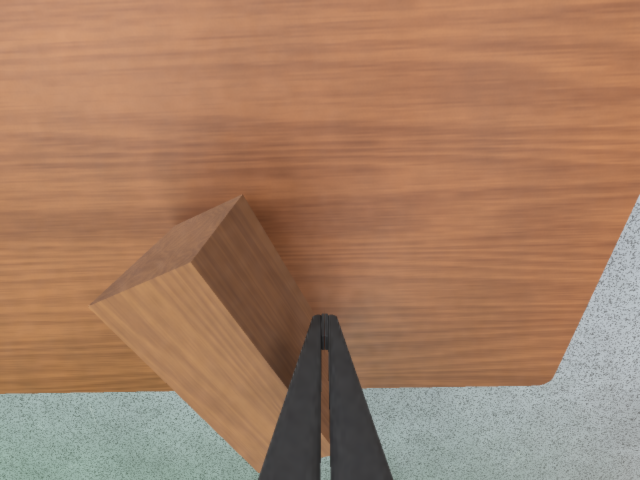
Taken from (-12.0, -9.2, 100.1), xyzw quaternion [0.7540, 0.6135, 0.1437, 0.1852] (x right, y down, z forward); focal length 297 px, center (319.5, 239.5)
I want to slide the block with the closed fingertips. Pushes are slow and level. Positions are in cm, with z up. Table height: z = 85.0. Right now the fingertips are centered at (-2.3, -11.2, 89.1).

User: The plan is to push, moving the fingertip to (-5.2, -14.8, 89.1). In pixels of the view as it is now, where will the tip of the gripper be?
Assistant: (232, 282)

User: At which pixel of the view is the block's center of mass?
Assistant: (250, 332)

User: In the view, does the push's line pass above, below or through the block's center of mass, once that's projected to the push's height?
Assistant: Above it

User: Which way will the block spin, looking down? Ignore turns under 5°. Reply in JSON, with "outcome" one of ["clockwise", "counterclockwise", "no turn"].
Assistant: {"outcome": "counterclockwise"}

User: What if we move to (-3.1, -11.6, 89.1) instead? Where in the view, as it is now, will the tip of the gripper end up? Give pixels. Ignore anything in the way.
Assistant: (312, 308)

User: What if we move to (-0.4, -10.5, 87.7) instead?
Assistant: (342, 324)

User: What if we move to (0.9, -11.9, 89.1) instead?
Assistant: (323, 366)

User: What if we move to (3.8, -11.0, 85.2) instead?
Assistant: (344, 346)

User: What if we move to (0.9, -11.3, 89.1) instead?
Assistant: (333, 365)
